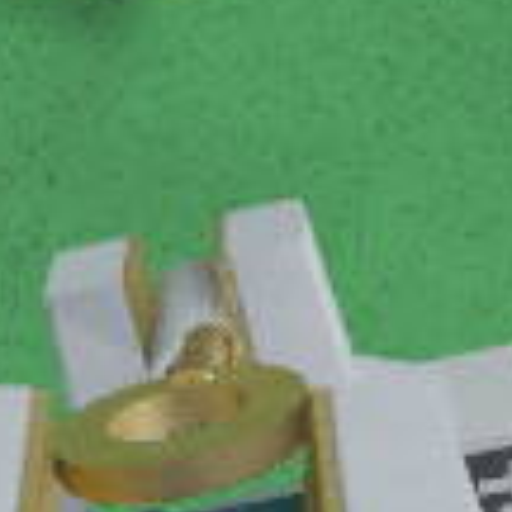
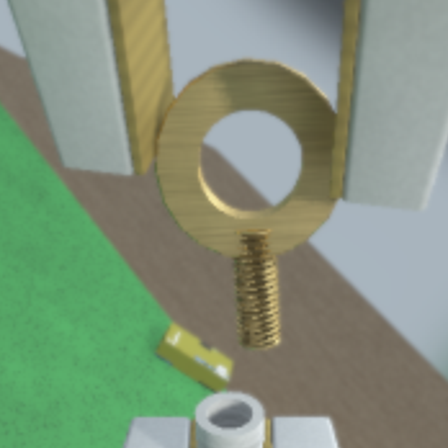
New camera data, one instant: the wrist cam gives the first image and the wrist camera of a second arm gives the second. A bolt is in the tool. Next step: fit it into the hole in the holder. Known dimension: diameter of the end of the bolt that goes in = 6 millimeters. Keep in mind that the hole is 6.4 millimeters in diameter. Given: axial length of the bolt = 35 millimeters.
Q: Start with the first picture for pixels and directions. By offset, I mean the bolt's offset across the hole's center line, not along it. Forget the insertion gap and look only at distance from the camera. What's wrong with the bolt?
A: Too close to the camera.
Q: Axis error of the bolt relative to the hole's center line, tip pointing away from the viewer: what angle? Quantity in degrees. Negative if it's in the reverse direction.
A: 9
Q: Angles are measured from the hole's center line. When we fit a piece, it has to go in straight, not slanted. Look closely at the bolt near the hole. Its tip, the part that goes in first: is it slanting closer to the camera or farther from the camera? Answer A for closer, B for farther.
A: B
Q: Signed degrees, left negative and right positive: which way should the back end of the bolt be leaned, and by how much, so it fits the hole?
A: +6°
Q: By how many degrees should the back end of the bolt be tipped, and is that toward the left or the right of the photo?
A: 6°, toward the right.
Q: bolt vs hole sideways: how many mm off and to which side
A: 2.0 mm, right
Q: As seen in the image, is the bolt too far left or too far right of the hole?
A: Too far right
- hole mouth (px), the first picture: [192, 382]
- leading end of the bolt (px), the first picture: [211, 347]
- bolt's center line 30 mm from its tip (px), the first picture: [173, 458]
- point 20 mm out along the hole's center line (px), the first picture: [187, 479]
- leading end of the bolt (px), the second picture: [259, 341]
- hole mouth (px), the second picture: [229, 413]
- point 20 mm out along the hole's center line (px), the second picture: [228, 284]
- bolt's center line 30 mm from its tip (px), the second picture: [247, 108]
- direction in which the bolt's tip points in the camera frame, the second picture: [0.06, 0.86, 0.50]
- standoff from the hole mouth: 7.0 mm
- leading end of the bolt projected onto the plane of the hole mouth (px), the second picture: [258, 381]
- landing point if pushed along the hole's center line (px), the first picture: [212, 318]
